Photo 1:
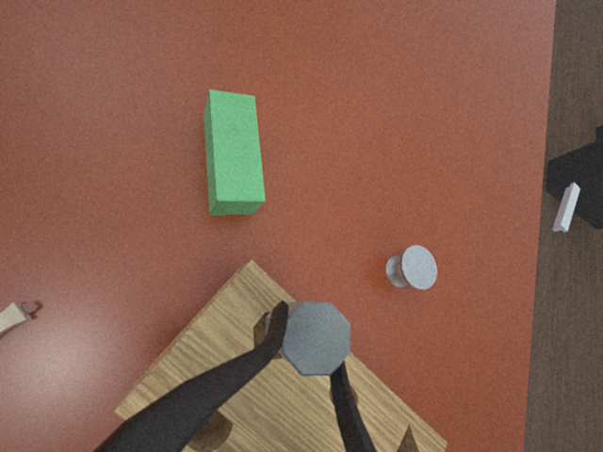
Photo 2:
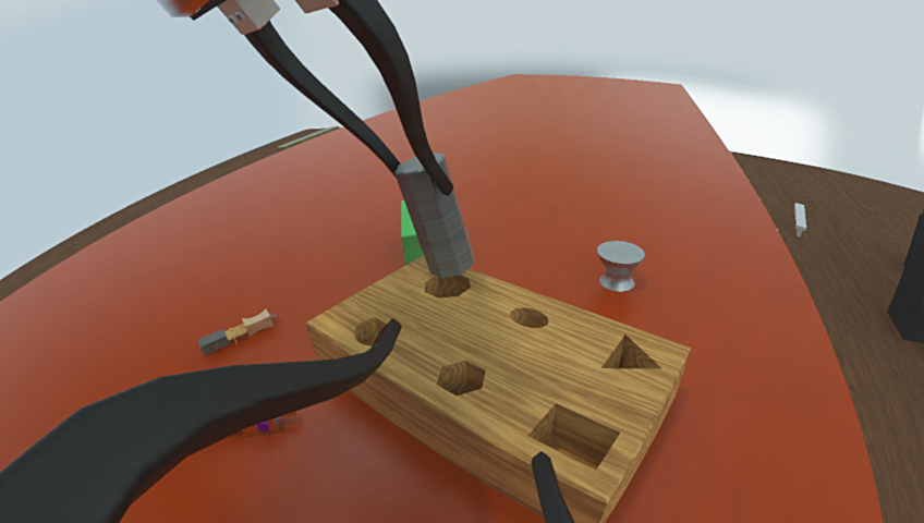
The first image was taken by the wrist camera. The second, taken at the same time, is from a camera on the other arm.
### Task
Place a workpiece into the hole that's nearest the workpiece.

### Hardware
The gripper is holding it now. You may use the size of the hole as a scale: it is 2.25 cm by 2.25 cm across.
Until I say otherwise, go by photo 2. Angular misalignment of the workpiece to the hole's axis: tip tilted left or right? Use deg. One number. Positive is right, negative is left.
12

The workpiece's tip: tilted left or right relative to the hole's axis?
Right

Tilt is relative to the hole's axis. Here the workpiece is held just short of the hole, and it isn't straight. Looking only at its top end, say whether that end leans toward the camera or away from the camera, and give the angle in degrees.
Toward the camera, 2°

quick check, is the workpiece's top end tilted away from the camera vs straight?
no

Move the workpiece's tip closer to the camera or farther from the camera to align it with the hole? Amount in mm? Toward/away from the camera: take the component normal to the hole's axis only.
Closer, 3.5 mm

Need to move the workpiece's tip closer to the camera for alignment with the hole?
Yes

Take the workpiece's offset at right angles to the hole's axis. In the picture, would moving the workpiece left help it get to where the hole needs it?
Yes
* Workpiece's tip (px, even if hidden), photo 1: (288, 327)
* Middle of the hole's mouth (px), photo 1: (275, 334)
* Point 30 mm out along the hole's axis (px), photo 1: (299, 337)
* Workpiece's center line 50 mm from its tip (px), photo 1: (313, 336)
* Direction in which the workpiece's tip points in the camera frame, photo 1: [-0.20, 0.23, 0.95]
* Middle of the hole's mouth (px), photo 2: (447, 285)
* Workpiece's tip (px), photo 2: (452, 265)
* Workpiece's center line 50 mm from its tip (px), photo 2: (422, 173)
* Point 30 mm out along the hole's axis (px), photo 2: (442, 230)
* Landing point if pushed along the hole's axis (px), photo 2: (454, 280)
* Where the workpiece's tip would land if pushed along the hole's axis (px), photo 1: (282, 326)
